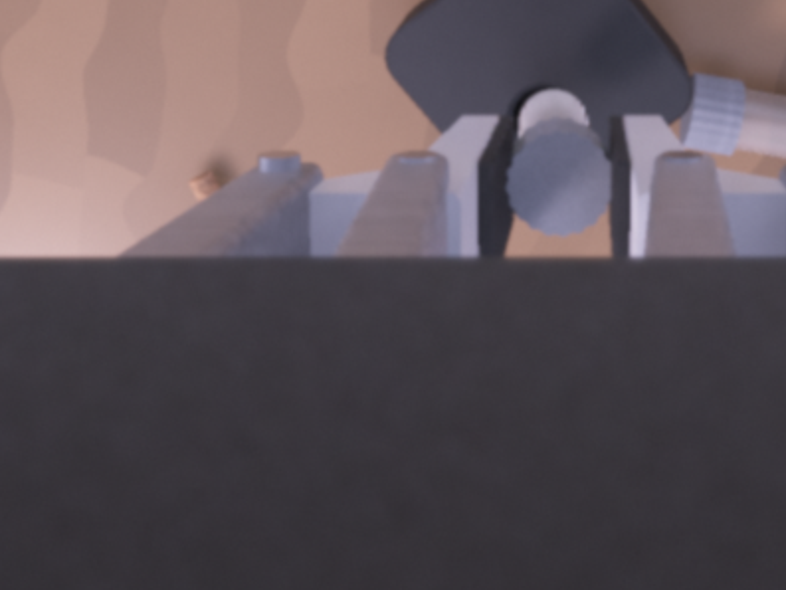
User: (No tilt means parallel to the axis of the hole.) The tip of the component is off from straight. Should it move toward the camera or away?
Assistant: toward

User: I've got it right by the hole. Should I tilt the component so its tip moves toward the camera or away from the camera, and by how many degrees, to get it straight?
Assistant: Tip toward the camera, 7.7°

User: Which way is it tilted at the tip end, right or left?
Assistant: left

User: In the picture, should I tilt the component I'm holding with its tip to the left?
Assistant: No

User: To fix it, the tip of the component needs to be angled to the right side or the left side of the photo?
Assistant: It needs to be angled to the right side.

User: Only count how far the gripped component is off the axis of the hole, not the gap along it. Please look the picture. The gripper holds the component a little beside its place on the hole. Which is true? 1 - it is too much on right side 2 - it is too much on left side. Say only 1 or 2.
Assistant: 1

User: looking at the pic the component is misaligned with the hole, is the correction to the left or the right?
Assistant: to the left

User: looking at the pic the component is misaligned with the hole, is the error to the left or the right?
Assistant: to the right

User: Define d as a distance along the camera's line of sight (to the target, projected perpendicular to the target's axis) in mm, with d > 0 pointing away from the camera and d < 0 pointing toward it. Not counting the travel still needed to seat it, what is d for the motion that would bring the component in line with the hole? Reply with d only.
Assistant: 3

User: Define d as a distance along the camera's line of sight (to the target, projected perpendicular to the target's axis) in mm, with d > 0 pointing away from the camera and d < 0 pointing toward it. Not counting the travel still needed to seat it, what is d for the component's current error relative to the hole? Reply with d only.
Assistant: -3

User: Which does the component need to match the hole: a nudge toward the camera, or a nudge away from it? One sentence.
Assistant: It needs a nudge away from the camera.
